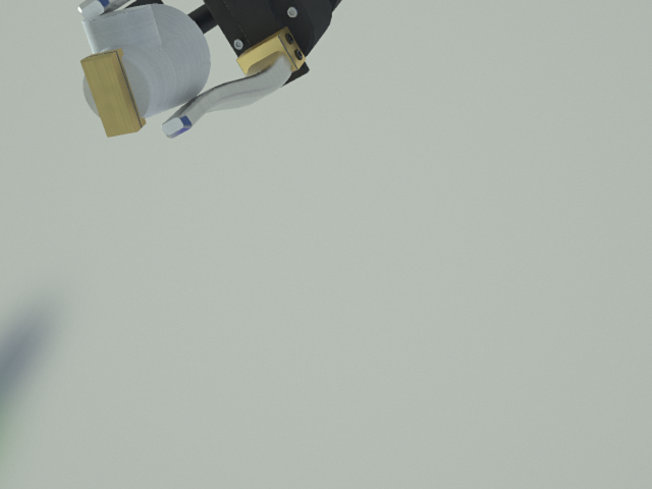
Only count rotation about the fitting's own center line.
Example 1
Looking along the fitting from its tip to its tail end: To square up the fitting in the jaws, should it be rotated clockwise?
No

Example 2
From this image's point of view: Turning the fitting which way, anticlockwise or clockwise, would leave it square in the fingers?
Anticlockwise

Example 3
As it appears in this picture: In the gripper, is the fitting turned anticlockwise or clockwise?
Clockwise

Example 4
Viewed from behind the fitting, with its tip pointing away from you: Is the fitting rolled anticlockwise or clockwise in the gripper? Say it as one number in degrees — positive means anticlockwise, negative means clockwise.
+18.8
